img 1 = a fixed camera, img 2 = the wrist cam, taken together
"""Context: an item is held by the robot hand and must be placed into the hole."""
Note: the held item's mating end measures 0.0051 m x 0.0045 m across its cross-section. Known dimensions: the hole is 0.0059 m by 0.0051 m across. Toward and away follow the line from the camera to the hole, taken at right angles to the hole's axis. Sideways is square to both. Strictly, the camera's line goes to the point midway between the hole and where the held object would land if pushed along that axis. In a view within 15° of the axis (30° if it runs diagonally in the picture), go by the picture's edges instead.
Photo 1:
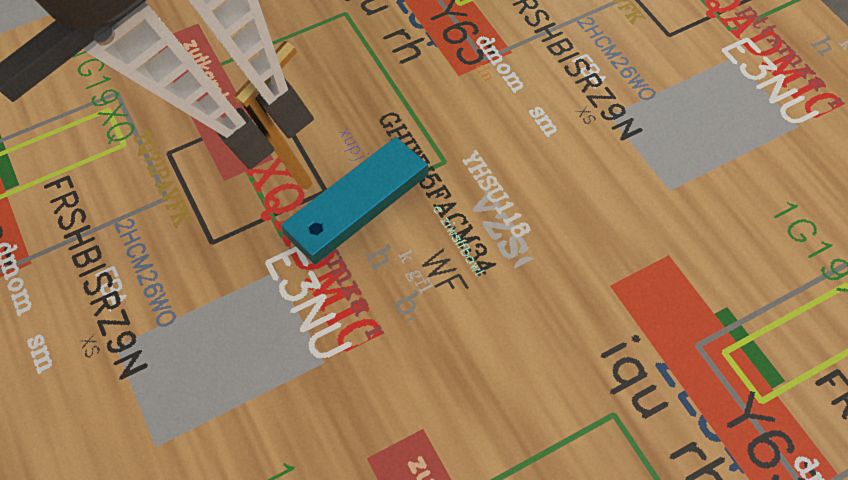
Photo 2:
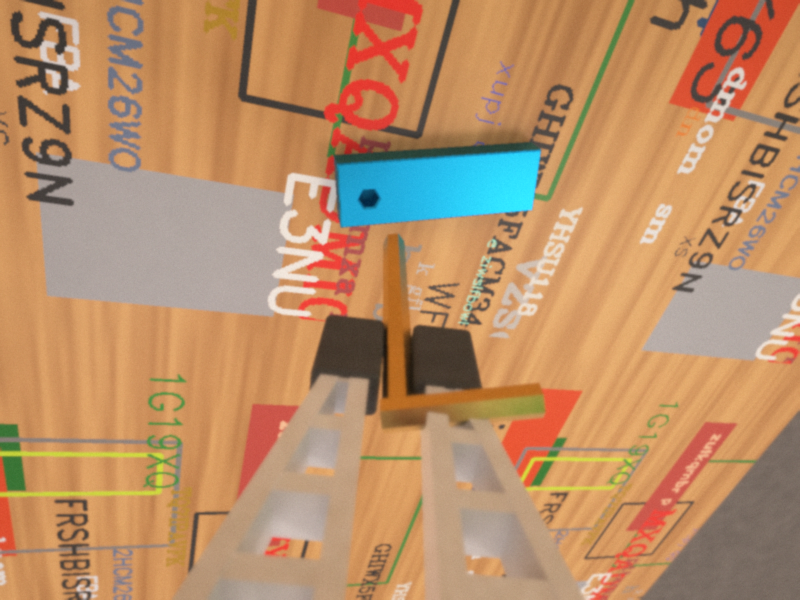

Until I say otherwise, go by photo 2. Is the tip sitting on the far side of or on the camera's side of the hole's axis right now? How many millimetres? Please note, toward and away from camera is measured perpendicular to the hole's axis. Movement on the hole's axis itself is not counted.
Camera's side, 0.3 mm
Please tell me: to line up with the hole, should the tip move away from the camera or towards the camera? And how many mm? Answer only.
Away, 0.3 mm
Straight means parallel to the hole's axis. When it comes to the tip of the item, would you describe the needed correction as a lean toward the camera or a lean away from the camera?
Toward
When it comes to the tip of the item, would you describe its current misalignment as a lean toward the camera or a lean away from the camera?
Away
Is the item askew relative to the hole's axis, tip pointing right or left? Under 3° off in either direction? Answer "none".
Right
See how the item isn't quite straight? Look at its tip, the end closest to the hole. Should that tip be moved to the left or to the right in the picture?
Left
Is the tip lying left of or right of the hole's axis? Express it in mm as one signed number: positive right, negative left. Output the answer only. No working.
1.3
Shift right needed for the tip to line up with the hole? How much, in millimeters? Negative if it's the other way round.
-1.3
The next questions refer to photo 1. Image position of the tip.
(306, 183)
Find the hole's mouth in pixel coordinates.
(315, 227)
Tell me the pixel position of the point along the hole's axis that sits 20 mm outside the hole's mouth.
(308, 199)
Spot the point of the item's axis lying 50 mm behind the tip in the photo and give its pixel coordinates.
(256, 111)
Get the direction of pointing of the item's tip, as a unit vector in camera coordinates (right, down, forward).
[0.19, 0.40, 0.90]
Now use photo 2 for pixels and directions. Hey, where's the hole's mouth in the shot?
(369, 199)
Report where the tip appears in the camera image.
(393, 241)
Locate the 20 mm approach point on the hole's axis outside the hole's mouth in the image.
(382, 229)
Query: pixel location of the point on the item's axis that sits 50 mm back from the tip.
(398, 374)
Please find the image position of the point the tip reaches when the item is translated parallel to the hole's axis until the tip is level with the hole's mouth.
(373, 196)
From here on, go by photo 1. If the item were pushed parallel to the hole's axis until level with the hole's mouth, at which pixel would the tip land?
(316, 225)
